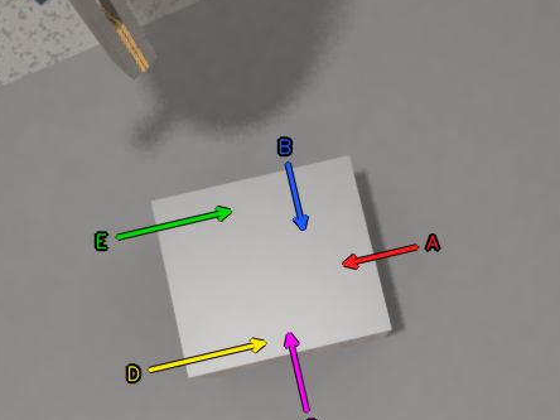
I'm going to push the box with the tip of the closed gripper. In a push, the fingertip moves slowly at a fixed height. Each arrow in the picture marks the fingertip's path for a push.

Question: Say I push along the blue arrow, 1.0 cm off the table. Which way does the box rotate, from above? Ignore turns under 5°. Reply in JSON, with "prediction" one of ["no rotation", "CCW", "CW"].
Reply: {"prediction": "CW"}
